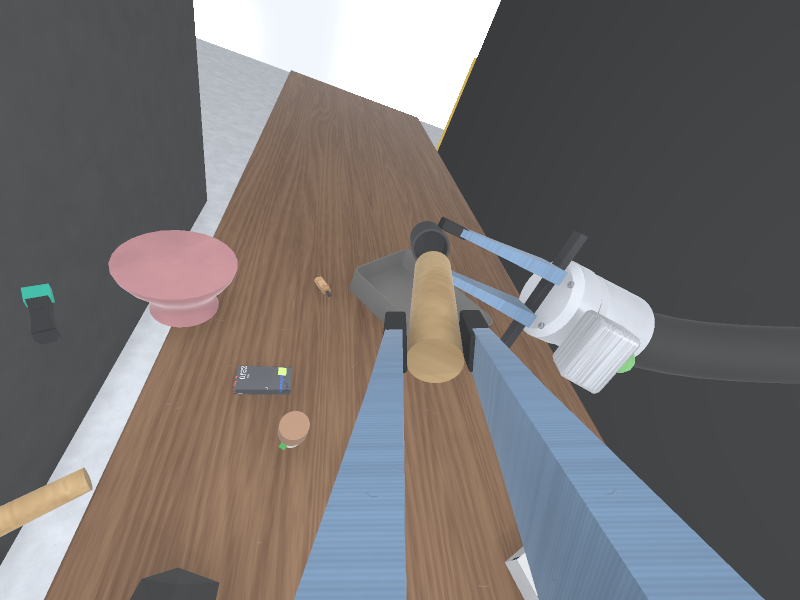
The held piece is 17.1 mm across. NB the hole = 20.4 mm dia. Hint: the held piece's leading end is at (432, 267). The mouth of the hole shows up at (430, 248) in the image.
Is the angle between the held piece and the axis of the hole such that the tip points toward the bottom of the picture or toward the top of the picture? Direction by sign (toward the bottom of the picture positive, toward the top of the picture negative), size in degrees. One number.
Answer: -9

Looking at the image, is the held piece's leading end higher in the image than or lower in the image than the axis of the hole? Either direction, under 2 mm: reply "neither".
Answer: neither

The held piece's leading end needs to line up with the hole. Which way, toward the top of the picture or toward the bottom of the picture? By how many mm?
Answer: up, 0.3 mm

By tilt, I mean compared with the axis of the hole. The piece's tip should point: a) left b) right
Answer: a

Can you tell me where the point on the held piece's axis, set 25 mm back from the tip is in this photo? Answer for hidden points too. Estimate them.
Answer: (433, 293)

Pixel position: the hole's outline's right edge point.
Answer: (447, 248)

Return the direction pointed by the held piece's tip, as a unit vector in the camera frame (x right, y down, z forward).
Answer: [0.08, -0.50, 0.86]

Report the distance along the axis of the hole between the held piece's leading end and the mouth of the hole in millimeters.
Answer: Hard to tell from nearly end-on: roughly 27 to 47 mm. A look from the side would settle it.

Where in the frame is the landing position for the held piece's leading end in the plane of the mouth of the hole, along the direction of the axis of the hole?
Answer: (426, 248)

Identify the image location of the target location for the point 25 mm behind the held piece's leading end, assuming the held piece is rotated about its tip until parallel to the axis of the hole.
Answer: (438, 285)
